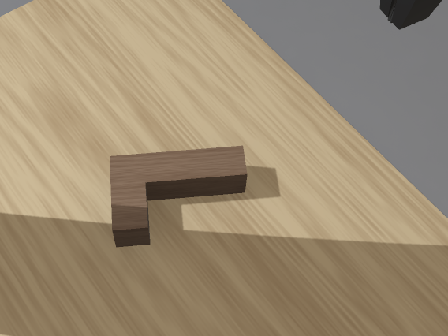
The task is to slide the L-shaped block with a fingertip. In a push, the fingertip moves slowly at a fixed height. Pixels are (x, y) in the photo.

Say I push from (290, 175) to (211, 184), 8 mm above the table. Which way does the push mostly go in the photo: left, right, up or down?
left

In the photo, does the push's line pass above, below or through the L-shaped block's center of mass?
Through it

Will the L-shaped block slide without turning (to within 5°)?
Yes
